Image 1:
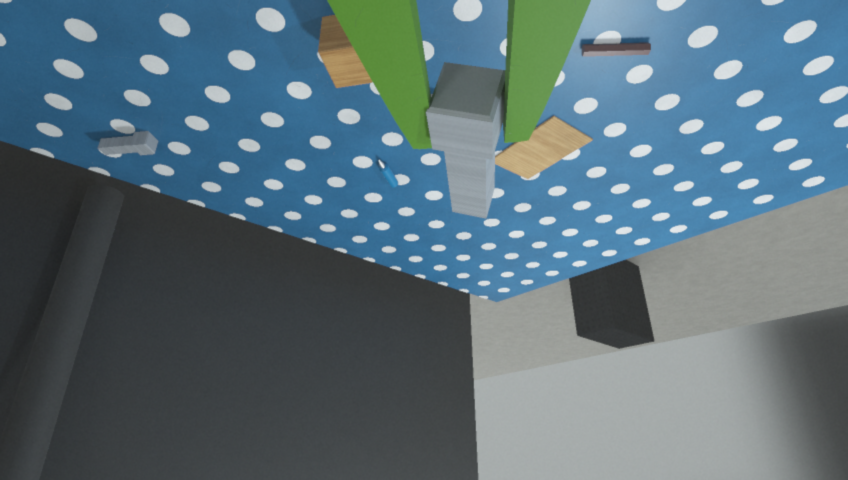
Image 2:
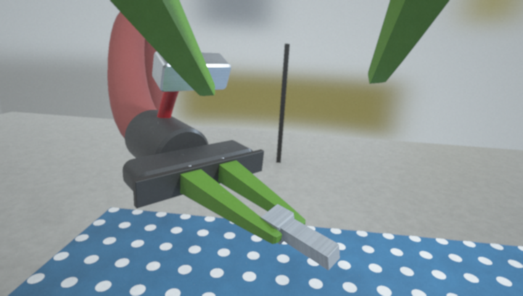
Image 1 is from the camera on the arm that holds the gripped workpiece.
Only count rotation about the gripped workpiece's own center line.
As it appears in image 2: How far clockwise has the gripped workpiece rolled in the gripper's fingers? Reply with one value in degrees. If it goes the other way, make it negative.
-16.9
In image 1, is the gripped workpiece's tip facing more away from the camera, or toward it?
away
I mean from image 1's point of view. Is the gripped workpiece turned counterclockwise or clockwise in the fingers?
clockwise
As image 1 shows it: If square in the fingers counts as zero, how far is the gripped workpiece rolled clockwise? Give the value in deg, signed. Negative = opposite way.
16.9
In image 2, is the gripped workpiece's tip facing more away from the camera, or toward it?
toward
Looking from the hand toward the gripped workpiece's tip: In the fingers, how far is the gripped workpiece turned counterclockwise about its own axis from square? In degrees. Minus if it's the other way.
-16.9
